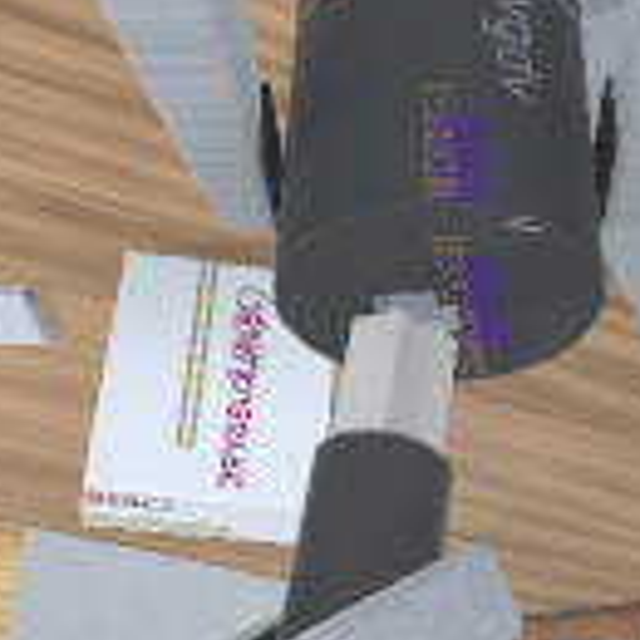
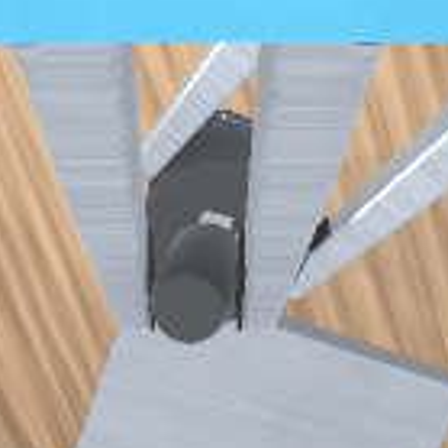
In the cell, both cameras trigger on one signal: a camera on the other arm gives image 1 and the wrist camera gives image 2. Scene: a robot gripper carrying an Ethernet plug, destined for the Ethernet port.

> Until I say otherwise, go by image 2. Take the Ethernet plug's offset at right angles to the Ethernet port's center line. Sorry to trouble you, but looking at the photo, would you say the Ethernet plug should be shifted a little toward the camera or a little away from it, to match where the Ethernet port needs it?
away
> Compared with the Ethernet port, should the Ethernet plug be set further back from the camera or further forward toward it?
Further back
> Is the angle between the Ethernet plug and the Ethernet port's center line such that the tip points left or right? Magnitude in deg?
6 deg right
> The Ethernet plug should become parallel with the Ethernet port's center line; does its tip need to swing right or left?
Left
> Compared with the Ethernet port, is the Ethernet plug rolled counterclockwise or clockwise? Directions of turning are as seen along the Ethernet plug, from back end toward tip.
Counterclockwise
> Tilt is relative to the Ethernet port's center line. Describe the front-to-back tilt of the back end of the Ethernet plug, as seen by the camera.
Leaning toward the camera
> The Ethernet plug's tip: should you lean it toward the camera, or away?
toward
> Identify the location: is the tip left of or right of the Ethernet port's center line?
Right
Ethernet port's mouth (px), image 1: [409, 321]
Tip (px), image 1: [405, 338]
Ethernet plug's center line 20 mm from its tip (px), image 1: [377, 503]
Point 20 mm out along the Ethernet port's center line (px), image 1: [407, 478]
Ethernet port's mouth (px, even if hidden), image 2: [199, 247]
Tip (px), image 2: [212, 239]
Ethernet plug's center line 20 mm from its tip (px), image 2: [203, 264]
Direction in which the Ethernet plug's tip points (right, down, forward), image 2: [0.12, -0.29, 0.95]
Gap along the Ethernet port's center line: 5.1 mm
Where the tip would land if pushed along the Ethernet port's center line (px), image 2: [212, 232]
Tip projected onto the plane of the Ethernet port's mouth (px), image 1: [406, 300]
